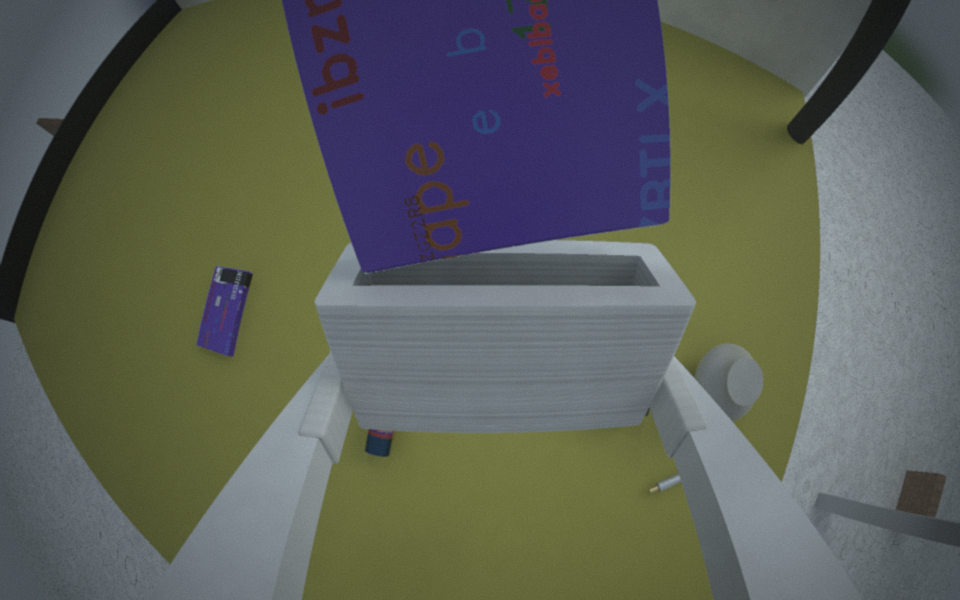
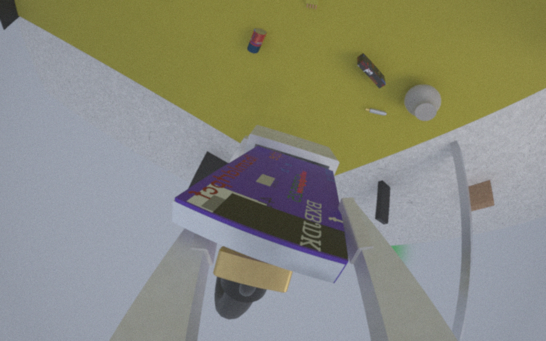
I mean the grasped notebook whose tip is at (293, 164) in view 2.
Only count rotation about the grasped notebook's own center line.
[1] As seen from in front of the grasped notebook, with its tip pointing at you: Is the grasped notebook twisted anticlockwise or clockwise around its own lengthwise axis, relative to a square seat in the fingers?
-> Anticlockwise
